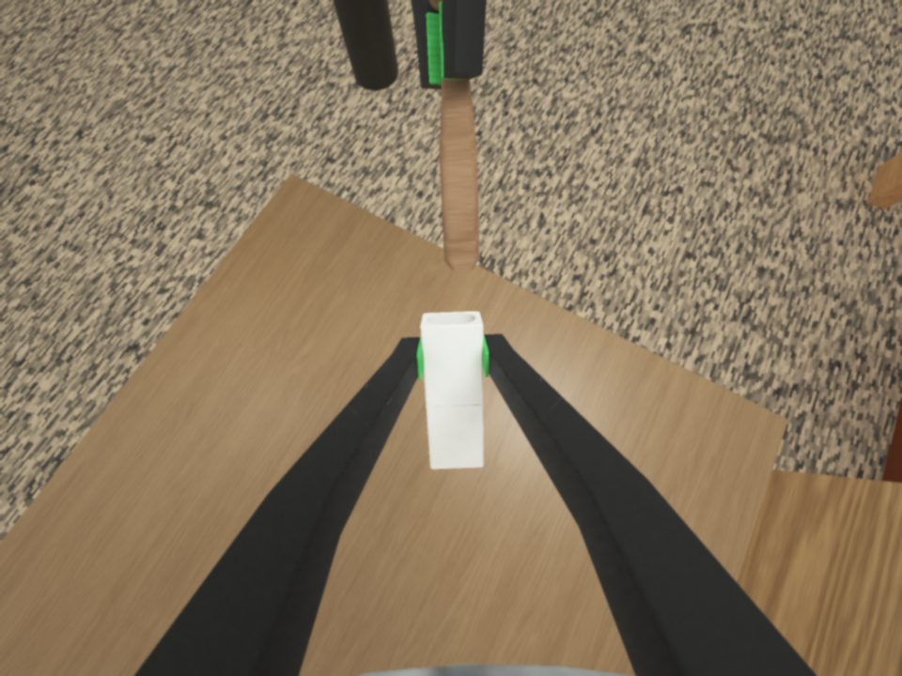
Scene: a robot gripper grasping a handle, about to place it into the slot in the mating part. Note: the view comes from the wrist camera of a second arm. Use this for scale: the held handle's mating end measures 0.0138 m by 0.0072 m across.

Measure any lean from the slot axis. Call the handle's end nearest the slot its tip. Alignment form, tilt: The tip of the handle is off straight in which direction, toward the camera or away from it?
The tip is off straight by 8° toward the camera.
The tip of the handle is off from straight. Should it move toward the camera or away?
away
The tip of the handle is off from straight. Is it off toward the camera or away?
toward
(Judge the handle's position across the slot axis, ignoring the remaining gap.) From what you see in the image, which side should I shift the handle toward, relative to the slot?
The left
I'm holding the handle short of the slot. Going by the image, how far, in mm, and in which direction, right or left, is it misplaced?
5 mm, right
